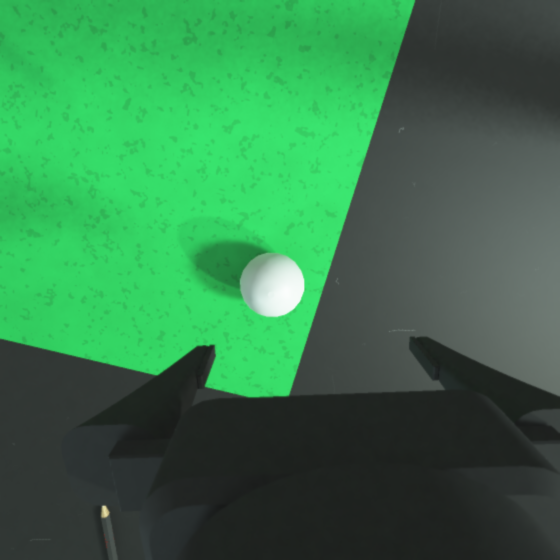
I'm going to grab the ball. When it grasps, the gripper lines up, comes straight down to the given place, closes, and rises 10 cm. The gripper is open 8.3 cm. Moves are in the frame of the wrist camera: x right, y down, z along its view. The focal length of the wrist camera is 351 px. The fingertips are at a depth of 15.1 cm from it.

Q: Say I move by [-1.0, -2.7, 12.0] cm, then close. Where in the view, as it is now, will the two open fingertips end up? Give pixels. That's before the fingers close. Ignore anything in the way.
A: [230, 283] and [338, 279]

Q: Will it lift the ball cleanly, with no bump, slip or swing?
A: Yes
